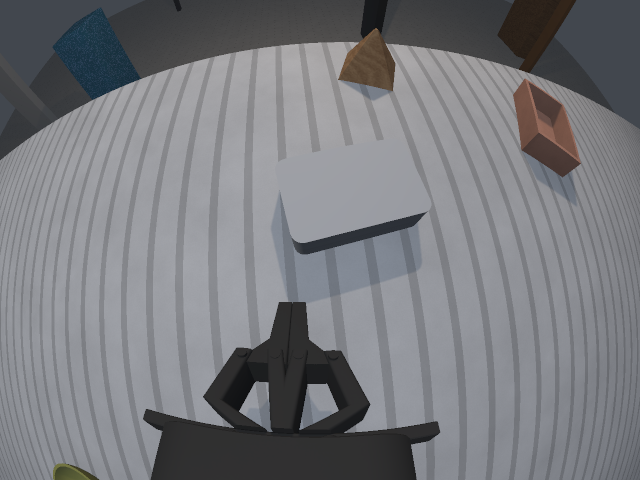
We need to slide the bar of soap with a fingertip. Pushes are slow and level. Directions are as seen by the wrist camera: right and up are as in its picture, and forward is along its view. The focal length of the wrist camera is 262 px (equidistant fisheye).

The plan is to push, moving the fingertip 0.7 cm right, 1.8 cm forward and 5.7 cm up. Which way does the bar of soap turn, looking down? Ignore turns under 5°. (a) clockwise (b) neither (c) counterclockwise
a

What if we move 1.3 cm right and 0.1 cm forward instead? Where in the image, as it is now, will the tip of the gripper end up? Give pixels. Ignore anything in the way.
(316, 314)
